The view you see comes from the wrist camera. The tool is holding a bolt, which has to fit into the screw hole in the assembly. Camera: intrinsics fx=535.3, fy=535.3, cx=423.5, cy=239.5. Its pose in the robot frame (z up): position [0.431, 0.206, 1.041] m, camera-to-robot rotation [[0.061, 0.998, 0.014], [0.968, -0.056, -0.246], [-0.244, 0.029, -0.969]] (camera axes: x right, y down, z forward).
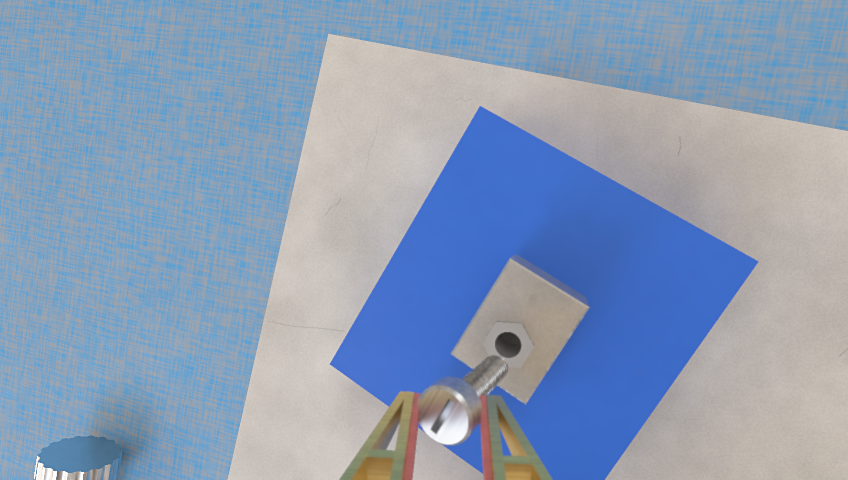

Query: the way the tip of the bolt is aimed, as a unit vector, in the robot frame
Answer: [-0.08, 0.24, -0.97]
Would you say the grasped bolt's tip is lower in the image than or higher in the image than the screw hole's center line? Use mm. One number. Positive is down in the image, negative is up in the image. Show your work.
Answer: Tip at (496, 366), screw hole at (508, 344)
Gap along the axis ≈ 16.2 mm
Pushed straight in, it lands at (502, 354)
Its miss has a component of 9.6 px down in the image
Scale that way ≈ 2.99 px/mm
Offset = 9.6 / 2.99 = 3.2 mm
Answer: 3.2
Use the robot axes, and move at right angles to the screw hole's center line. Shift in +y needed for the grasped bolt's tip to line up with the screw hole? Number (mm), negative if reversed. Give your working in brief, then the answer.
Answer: Move right ≈ 2.0 mm, along [0.06, 1.00, 0.00]
Move down in the image ≈ -3.2 mm, along [1.00, -0.06, 0.00]
y: 2.0 × 1.0 + -3.2 × -0.06 = 2.2 mm
Answer: 2.2
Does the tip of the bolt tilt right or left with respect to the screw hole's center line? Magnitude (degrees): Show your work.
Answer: Tip at (496, 366)
30 mm back along its center line: (455, 404)
If it were straight, that would be at (482, 397)
The difference has a component of 28.3 px left
At about 3.94 px/mm, that's 28.3 / 3.94 = 7.2 mm
Its rear end leans asin(7.2 / 30) = 14° that way, so its tip points right
Answer: 14 degrees right
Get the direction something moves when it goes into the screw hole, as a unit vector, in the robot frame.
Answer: [0.00, 0.00, -1.00]
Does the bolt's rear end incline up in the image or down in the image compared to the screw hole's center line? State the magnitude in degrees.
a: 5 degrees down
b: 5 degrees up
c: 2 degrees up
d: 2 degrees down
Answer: a
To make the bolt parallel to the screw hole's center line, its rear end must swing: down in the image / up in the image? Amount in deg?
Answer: 5 degrees up
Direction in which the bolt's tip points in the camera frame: [0.47, -0.12, 0.88]
